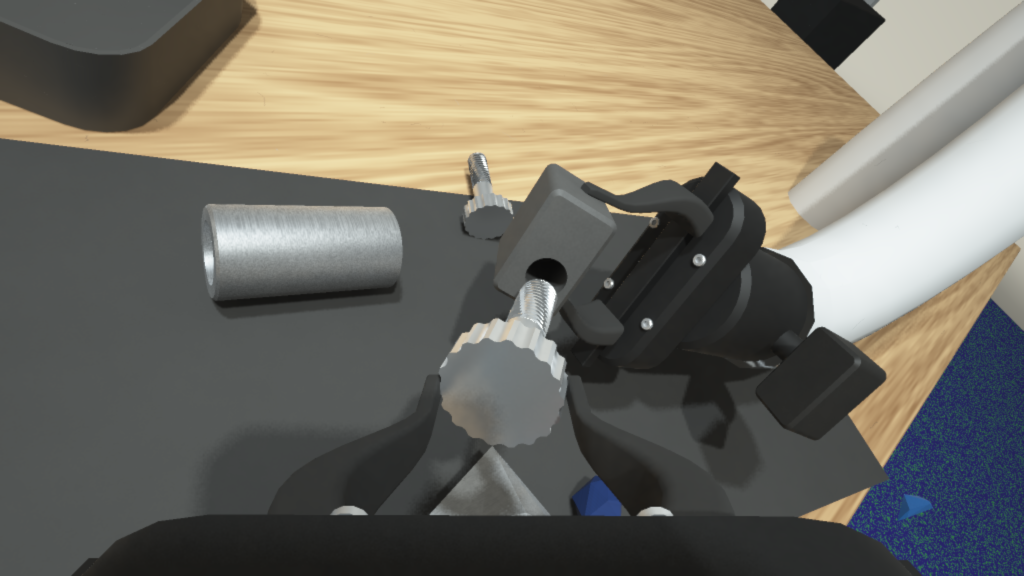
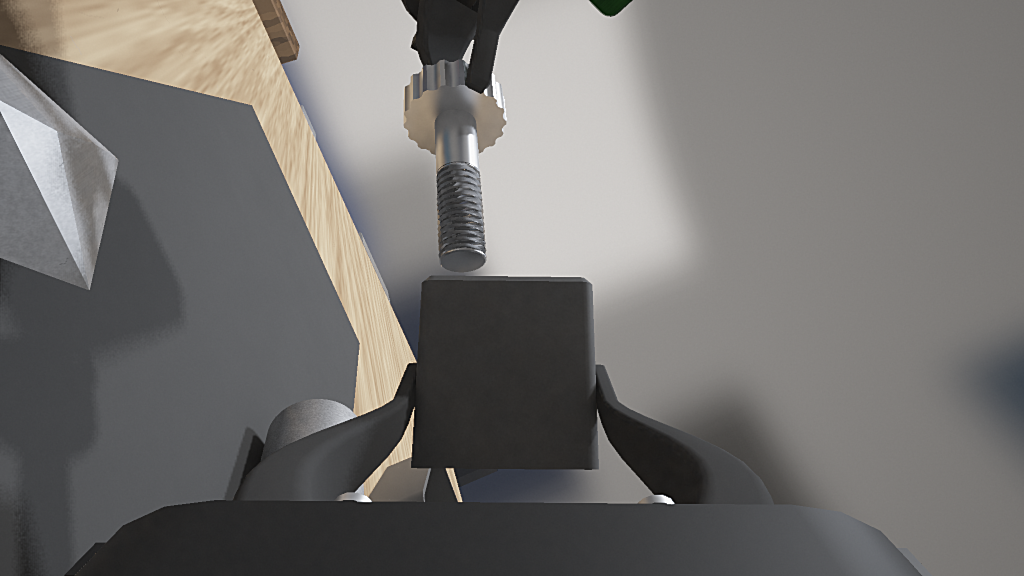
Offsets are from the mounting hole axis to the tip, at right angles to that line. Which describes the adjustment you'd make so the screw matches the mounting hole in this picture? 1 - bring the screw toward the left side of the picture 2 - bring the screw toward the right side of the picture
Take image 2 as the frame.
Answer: 2
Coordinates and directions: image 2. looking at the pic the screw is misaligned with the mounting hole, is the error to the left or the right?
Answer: to the left
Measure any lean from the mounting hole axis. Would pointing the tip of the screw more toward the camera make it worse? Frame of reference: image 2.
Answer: Yes
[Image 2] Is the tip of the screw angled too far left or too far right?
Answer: Too far right
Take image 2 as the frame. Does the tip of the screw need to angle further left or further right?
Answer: Further left
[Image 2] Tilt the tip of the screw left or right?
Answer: Left
